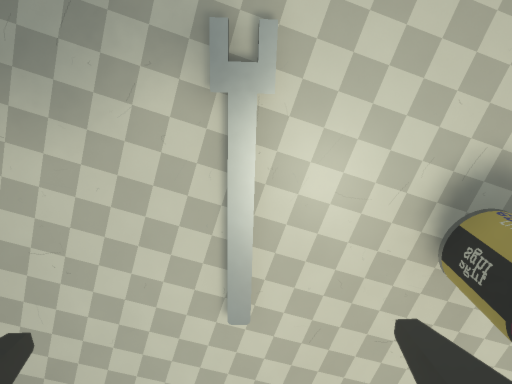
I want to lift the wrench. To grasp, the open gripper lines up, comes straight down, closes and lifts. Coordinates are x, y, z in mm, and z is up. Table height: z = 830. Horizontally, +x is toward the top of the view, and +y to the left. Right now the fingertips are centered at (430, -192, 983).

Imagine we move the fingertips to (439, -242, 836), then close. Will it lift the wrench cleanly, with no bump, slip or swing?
No.

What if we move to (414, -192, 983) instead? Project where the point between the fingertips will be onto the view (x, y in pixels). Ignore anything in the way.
(217, 378)

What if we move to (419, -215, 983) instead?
(298, 362)

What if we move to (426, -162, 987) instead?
(99, 357)

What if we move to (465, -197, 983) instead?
(228, 214)

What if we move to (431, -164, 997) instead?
(86, 375)

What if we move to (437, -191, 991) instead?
(204, 333)

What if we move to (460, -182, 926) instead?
(198, 169)

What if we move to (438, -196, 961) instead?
(231, 263)
